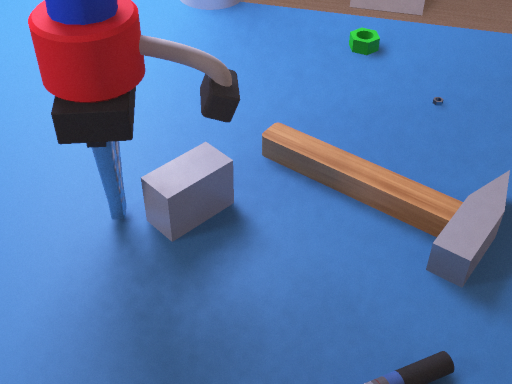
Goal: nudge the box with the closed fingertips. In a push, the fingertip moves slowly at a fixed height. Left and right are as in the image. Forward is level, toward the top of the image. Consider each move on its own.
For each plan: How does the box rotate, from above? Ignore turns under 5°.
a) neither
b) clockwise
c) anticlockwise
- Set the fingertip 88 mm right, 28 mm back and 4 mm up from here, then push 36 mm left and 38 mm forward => b
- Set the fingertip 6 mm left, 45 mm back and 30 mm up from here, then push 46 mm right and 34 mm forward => a
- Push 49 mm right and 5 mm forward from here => c
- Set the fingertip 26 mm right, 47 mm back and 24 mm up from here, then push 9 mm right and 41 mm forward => b
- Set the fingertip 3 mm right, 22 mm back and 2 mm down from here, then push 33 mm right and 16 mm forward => a
